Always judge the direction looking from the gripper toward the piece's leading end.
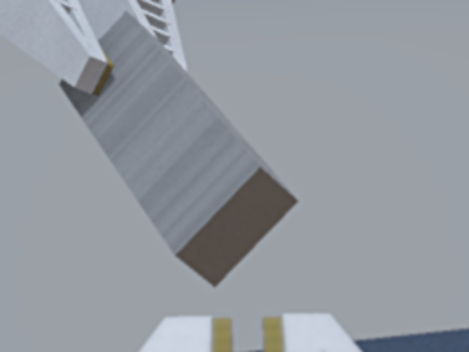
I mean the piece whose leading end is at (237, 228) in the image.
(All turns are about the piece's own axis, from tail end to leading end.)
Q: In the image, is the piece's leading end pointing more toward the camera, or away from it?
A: Toward
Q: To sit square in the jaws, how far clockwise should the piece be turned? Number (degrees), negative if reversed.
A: 17.2
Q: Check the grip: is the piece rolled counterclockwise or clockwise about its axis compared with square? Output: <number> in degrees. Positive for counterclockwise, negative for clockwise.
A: 17.2
